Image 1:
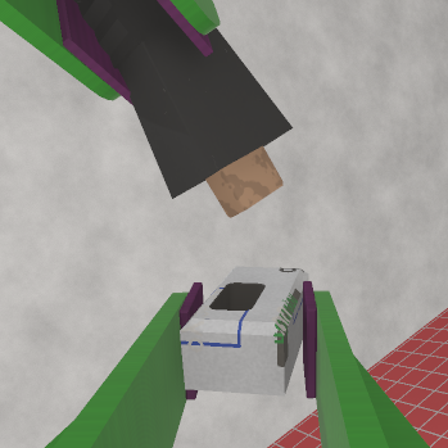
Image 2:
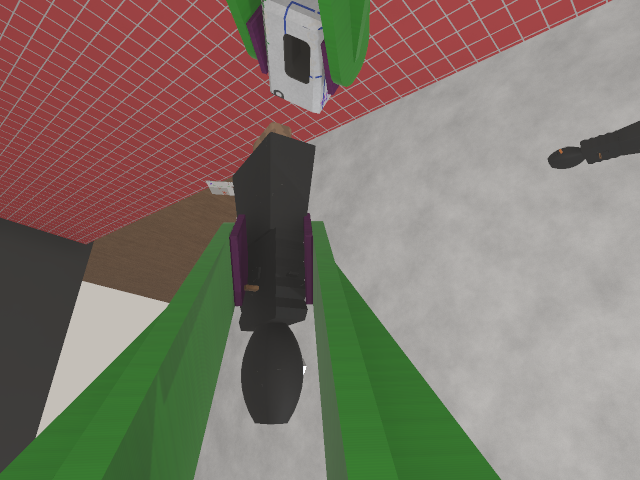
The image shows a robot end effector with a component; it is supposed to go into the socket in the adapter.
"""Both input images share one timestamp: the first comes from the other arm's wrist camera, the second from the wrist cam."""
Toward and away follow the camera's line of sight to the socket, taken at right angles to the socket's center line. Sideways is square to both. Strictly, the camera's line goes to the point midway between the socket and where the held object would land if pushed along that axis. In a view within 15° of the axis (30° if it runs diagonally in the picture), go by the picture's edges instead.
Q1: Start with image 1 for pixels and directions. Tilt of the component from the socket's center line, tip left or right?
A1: Right
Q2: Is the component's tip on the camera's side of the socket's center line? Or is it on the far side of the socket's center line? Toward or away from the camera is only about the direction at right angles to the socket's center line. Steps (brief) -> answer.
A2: Image 1: tip at (257, 201), socket at (238, 295)
Image 2: tip at (271, 136), socket at (296, 60)
Let g be the gap along the axis, d the offset away from image 1's camera, and s the offset to the right in image 1
s ≈ 5.4 mm
In image 1 it looks 24.0 mm out along the axis: 0.94 g + 0.34 d - 0.01 s = 24.0
In image 2 it looks 8.1 mm across the axis (right is positive): 0.62 d - 0.79 s = 8.1
Solving: g = 18.4 mm, d = 19.9 mm
Answer: Far side
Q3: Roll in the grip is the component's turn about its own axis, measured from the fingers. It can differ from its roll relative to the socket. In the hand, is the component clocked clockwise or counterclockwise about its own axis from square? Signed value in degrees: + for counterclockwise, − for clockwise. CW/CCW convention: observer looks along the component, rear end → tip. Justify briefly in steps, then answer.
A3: Across its tip, its midline runs from (237, 214) to (275, 189)
Square in the fingers, that would run from (250, 207) to (263, 195)
So it's rolled about 30° clockwise
Answer: -30
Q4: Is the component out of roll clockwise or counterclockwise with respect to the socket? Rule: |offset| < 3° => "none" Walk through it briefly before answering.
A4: Across its tip, its midline runs from (237, 214) to (275, 189)
Matched to the socket, that would run from (250, 207) to (263, 195)
So it's rolled about 30° clockwise
Answer: Clockwise
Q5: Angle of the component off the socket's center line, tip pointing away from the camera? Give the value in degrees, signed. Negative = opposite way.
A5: -7
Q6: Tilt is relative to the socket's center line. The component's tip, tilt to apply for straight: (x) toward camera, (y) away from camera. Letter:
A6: y
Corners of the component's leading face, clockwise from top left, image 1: (228, 219), (266, 194), (285, 184), (247, 209)
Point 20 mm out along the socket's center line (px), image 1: (234, 210)
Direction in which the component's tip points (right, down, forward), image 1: [0.50, 0.83, 0.24]
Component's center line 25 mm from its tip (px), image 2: (271, 197)
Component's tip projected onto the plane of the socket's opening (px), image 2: (295, 100)
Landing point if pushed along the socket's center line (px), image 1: (259, 270)
